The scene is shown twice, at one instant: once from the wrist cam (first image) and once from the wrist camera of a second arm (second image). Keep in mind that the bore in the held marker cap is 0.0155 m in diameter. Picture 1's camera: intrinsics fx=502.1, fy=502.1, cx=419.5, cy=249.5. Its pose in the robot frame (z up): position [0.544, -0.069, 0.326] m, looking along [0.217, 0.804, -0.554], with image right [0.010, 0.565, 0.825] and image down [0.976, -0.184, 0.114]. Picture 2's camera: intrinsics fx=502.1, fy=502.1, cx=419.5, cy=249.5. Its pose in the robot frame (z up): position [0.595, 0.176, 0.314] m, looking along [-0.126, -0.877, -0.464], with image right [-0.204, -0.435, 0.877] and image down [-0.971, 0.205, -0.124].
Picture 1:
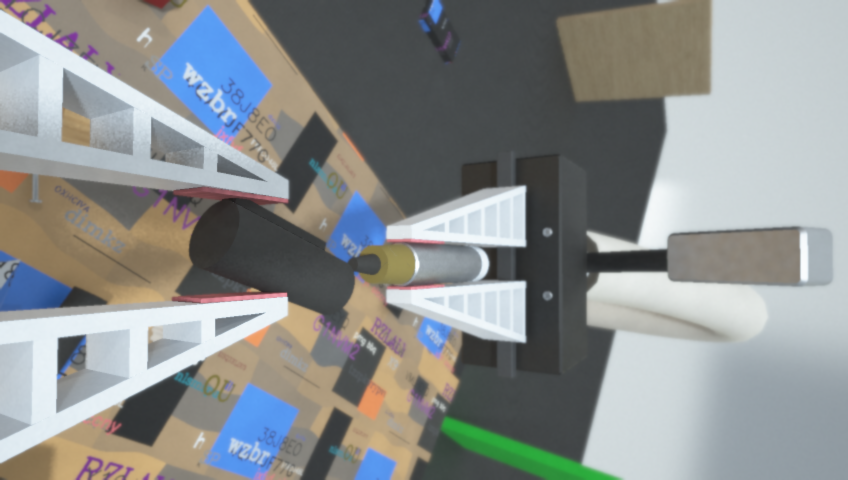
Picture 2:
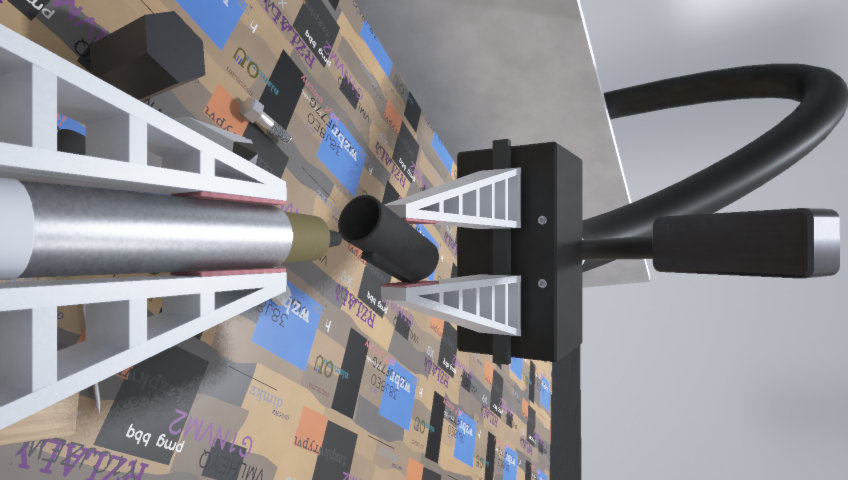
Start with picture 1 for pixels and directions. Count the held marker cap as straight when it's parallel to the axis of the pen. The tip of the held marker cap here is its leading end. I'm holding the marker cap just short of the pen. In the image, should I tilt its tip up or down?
Up
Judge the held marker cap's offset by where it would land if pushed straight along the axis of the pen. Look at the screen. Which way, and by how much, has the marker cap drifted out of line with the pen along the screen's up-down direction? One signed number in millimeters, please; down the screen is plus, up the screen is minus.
+7.0 mm
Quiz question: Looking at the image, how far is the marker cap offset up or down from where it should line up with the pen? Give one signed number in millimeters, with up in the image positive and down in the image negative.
-7.0 mm
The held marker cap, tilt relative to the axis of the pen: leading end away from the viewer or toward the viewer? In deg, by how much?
1° toward
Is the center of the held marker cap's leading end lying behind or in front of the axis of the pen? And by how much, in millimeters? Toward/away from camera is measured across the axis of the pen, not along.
0.5 mm in front
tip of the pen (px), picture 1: (352, 264)
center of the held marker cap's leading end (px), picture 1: (332, 287)
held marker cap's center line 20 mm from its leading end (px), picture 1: (285, 266)
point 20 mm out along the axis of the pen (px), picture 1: (309, 264)
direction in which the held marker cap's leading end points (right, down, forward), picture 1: [0.51, 0.35, 0.79]
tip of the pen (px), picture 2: (336, 238)
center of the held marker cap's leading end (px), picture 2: (359, 218)
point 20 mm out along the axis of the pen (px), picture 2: (374, 239)
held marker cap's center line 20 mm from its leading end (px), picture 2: (389, 239)
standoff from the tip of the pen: 10.5 mm
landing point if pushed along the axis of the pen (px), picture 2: (338, 216)
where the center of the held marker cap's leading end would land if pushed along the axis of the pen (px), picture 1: (354, 286)
